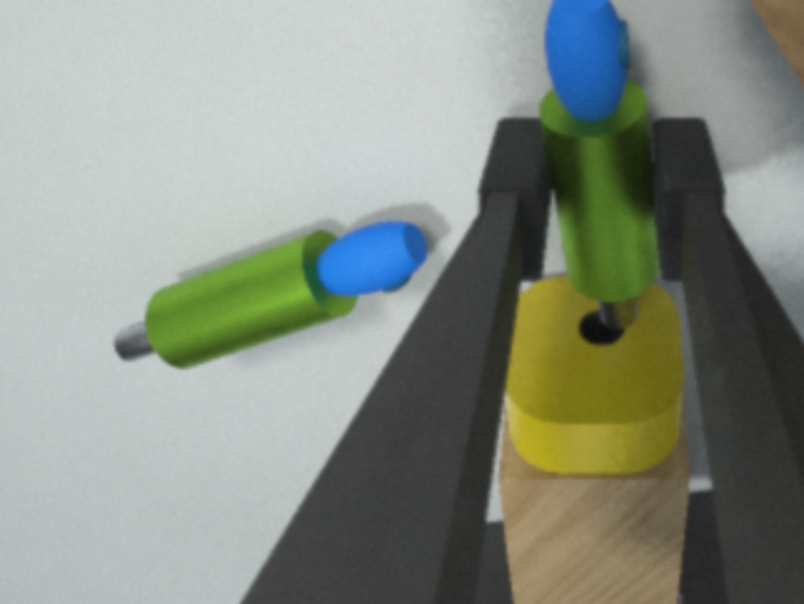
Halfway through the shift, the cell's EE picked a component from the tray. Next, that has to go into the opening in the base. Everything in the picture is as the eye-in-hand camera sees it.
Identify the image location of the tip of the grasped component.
[619, 315]

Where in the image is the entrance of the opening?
[601, 327]

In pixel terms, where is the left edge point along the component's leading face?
[600, 316]

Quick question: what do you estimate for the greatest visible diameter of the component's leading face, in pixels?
38 px

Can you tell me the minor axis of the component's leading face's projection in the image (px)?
29 px

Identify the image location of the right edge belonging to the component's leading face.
[638, 314]

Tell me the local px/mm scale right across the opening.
6.9

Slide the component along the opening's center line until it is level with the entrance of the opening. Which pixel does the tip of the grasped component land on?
[619, 316]

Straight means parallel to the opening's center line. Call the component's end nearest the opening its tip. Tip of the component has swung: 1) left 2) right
2

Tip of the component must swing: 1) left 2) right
1

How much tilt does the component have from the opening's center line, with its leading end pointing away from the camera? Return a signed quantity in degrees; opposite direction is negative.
0

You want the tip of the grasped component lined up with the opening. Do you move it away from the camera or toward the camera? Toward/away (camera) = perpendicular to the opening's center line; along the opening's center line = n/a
Toward

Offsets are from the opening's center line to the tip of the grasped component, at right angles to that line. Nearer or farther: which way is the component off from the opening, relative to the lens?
Farther
